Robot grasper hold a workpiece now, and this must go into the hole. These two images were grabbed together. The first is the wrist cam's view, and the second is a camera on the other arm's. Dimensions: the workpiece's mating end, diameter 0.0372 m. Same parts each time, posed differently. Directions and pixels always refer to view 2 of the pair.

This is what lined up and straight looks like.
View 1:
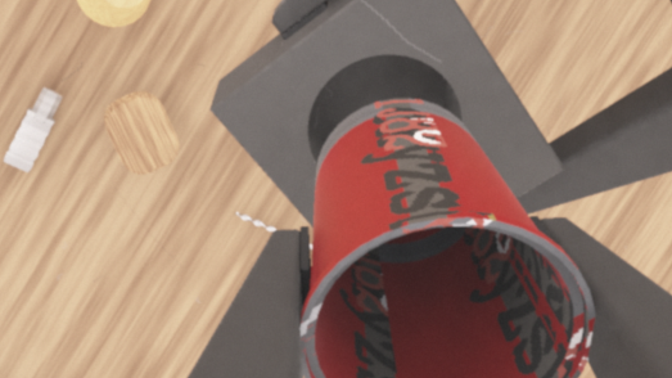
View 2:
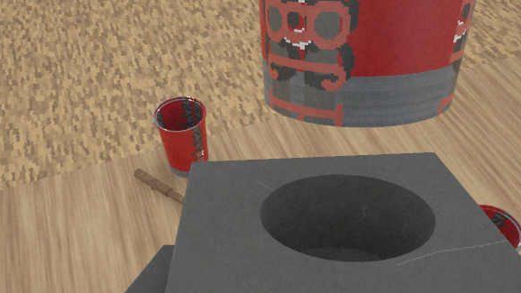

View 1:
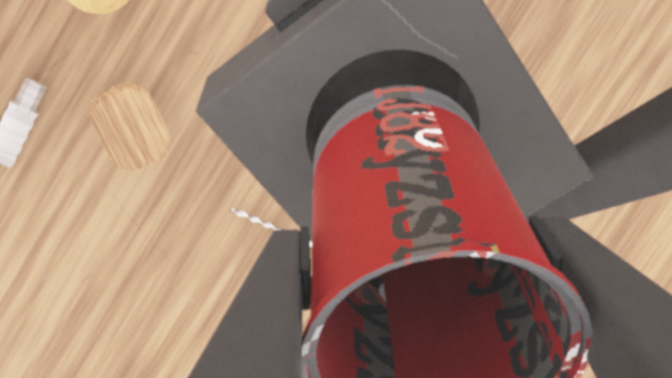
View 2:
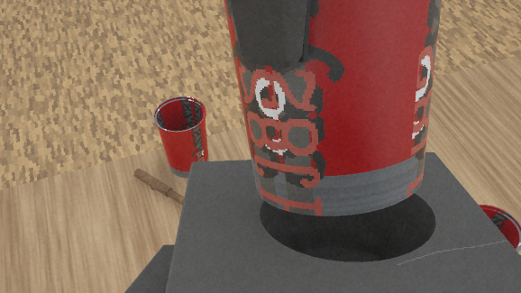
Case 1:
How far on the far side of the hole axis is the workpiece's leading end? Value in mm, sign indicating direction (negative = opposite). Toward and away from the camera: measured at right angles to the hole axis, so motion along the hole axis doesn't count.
+1.1
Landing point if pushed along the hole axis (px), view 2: (334,208)
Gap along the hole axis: 8.2 mm

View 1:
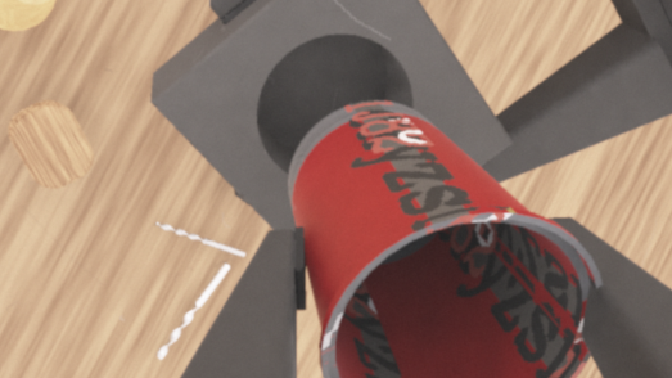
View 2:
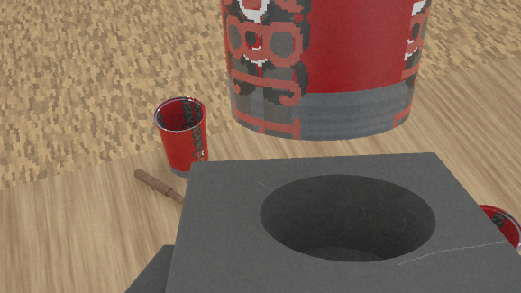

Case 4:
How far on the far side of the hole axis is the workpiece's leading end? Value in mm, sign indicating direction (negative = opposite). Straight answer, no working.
+1.0
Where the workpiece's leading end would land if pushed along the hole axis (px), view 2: (314,208)
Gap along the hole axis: 24.5 mm

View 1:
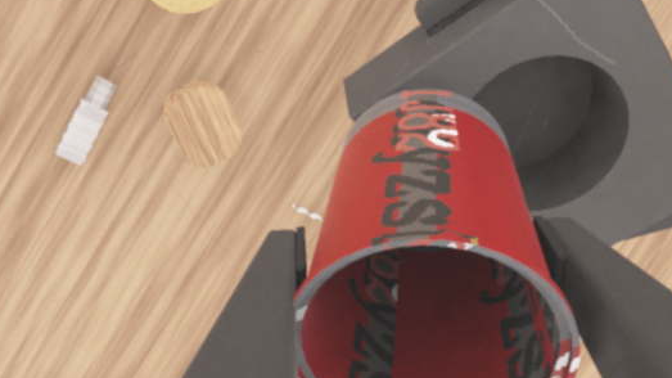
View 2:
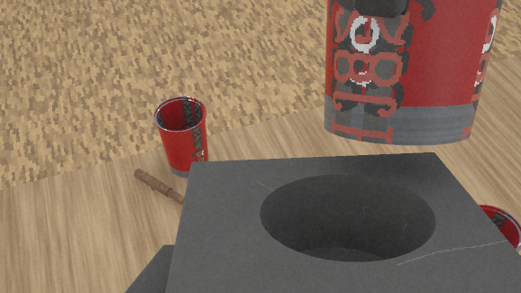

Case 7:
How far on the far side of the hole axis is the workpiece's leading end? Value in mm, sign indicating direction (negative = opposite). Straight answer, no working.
+27.8
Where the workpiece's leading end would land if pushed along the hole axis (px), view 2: (389,165)
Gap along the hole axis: 10.7 mm
